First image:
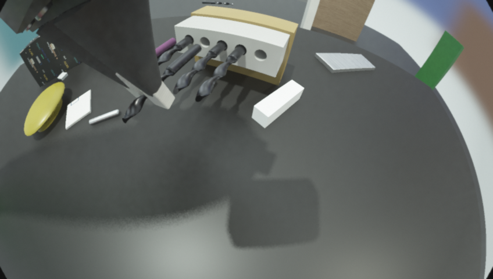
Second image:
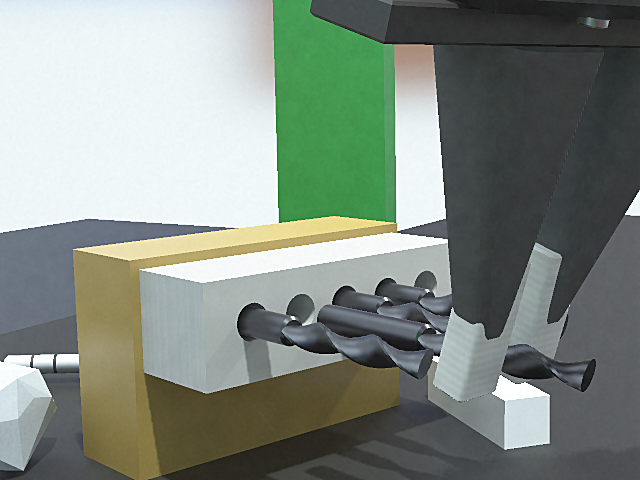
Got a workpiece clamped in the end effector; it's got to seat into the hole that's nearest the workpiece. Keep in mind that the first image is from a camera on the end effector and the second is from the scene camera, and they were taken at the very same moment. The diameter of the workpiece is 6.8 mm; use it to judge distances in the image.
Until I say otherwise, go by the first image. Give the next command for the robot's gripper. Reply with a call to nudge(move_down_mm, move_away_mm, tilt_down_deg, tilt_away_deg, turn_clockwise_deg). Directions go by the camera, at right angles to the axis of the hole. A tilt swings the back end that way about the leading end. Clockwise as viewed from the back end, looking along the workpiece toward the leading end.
nudge(0.0, 0.0, 0, 0, 0)
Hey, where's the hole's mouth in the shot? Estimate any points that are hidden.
[204, 42]
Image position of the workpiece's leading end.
[198, 47]
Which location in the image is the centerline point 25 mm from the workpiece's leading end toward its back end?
[177, 65]
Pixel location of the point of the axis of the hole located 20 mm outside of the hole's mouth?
[189, 54]
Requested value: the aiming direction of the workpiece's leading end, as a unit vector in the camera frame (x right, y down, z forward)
[0.36, -0.78, 0.52]
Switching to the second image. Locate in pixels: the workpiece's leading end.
[325, 318]
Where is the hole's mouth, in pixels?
[300, 312]
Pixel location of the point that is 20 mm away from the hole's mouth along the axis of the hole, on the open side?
[357, 325]
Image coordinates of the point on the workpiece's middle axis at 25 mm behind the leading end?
[402, 334]
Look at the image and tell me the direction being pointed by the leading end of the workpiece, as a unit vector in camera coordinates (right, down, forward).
[-0.66, -0.09, 0.75]
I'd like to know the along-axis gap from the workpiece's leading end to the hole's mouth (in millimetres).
9.1
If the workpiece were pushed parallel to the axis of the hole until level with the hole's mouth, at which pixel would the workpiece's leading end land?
[300, 312]
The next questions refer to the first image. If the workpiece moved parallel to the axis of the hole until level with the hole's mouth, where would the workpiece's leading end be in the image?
[204, 42]
